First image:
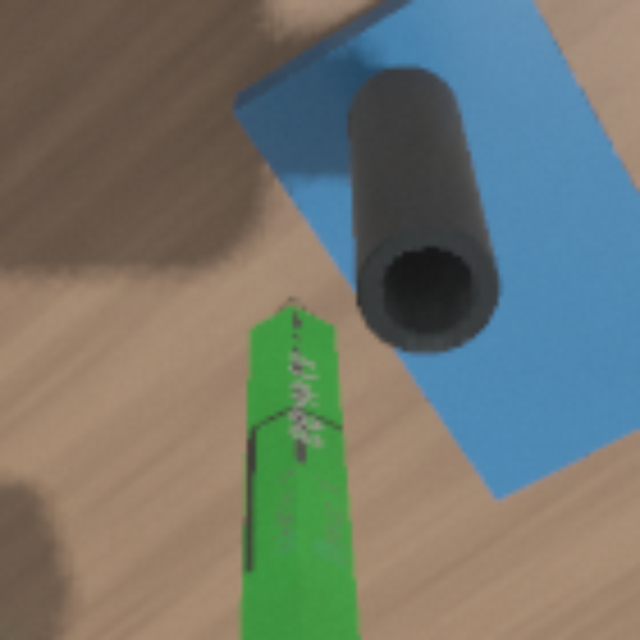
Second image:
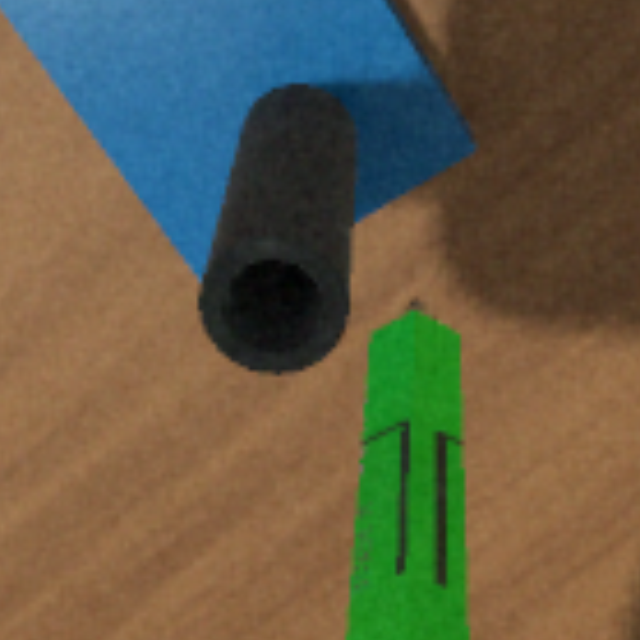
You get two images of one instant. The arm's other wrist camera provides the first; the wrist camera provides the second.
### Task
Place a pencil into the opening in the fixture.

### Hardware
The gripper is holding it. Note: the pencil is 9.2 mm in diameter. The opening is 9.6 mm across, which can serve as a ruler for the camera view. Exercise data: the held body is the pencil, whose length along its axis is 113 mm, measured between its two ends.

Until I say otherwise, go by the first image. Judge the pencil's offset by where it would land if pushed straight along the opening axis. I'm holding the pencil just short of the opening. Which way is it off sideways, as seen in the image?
Left.
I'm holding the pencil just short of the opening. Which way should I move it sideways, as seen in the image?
Right.
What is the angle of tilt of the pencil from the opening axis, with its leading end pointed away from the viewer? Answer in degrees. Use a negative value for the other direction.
1
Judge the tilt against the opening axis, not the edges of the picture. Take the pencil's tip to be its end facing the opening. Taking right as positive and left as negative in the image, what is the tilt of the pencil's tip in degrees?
-2°
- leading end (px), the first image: [291, 300]
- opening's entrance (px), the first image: [428, 292]
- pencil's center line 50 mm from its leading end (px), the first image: [298, 591]
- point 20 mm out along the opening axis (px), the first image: [442, 390]
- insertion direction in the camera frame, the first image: [0.00, -0.53, 0.85]
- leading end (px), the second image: [416, 303]
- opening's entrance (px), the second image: [273, 308]
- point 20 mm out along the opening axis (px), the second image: [259, 404]
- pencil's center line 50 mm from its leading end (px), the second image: [408, 616]
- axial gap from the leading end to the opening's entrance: 0.4 mm
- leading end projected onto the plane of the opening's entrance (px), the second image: [416, 301]
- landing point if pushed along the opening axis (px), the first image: [291, 298]
